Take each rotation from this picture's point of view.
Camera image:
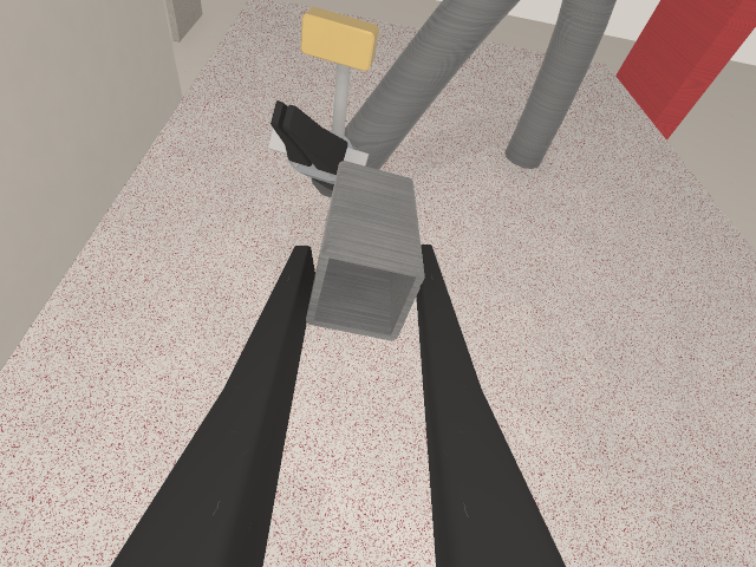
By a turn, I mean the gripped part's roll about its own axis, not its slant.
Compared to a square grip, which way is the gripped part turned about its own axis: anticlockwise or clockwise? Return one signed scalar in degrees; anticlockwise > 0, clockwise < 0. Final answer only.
-17
